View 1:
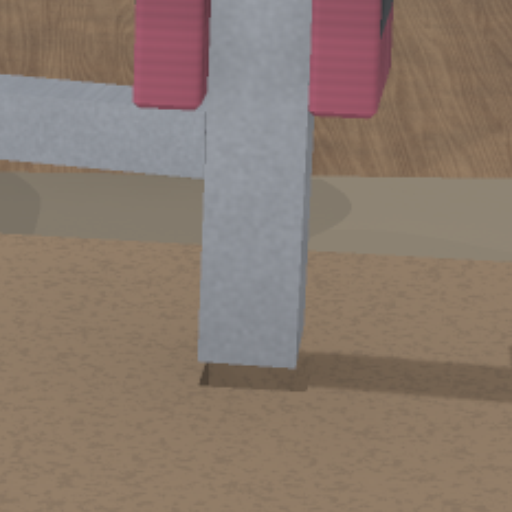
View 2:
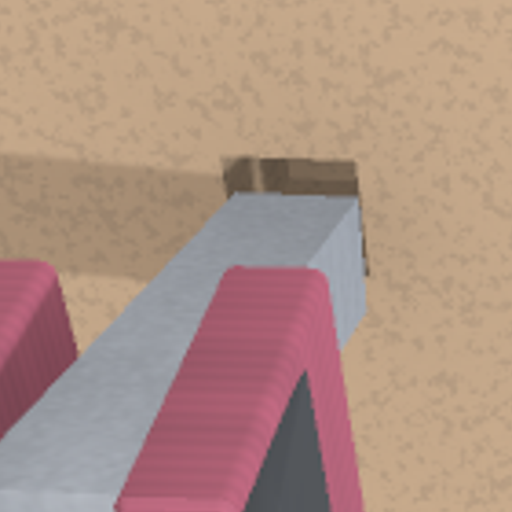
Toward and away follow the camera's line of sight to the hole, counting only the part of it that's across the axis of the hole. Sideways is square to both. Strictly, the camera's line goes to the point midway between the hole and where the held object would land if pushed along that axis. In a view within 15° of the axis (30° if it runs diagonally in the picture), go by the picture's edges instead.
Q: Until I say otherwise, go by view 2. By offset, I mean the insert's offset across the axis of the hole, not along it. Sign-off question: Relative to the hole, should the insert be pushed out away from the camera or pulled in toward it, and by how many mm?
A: In toward the camera, 1.2 mm
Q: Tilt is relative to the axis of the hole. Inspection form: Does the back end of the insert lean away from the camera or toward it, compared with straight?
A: The back end leans 7° toward the camera.
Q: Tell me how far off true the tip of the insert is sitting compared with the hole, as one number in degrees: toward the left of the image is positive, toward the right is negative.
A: -5°
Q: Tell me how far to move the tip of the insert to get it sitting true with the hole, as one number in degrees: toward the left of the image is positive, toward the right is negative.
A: 5°
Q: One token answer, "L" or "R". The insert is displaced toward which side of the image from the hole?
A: R
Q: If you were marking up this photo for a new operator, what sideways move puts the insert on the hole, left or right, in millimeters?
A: Left, 1.7 mm
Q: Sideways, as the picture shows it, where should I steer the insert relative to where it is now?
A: Further left
